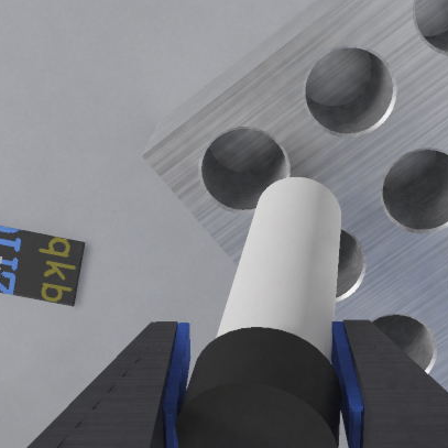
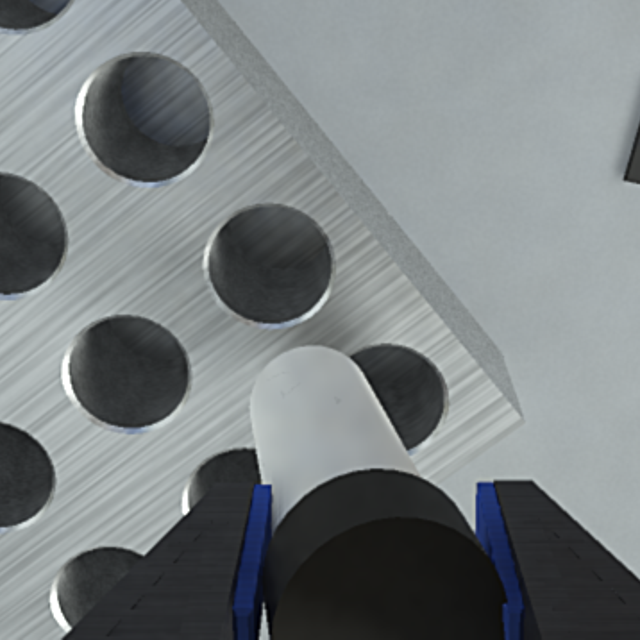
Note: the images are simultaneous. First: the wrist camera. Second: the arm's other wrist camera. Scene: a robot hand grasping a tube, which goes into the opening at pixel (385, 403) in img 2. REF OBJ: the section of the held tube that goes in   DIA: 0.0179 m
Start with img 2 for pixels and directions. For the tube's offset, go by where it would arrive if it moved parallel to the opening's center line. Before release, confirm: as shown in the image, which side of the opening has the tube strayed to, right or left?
Left

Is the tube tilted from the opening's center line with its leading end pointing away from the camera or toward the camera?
Away

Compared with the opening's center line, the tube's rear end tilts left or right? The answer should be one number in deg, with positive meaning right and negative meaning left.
+9

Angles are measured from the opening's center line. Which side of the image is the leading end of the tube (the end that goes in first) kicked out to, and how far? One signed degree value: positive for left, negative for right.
9°

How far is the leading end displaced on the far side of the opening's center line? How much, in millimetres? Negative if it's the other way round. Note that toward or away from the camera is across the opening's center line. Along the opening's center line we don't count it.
-5.5

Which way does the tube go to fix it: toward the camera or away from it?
Away from the camera, 5.5 mm.
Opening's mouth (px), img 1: [244, 170]
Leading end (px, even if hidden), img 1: [298, 213]
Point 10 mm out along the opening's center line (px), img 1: [244, 185]
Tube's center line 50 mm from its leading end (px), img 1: [267, 379]
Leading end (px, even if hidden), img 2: [309, 402]
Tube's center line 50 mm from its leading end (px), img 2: [367, 563]
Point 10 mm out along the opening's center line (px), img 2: [387, 432]
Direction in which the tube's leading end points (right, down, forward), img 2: [-0.17, -0.12, 0.98]
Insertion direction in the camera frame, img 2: [-0.01, -0.25, 0.97]
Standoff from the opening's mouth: 11.2 mm
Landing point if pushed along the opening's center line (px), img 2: [312, 370]
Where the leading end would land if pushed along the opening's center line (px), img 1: [295, 194]

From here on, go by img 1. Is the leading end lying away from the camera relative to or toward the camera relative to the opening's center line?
Away

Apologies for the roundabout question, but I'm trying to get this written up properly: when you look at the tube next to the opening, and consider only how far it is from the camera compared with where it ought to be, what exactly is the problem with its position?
It's too far from the camera
